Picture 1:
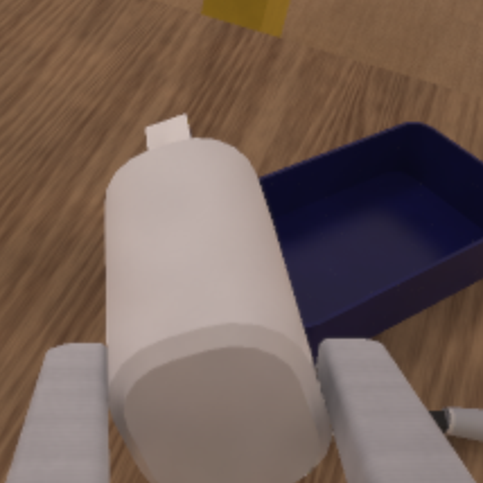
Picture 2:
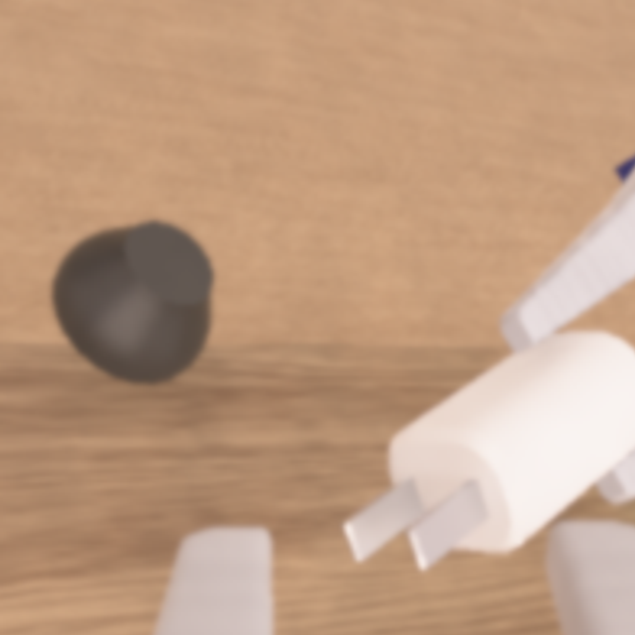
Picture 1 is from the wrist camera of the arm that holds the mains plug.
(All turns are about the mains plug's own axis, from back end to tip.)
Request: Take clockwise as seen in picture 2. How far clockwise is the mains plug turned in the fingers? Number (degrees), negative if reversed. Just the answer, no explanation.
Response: +20

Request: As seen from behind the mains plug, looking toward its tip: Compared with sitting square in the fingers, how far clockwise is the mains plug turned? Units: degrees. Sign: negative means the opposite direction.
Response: -20

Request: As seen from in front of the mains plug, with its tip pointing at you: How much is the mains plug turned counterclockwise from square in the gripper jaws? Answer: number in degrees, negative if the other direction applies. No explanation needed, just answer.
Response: -20

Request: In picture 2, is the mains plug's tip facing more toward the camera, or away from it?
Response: Toward
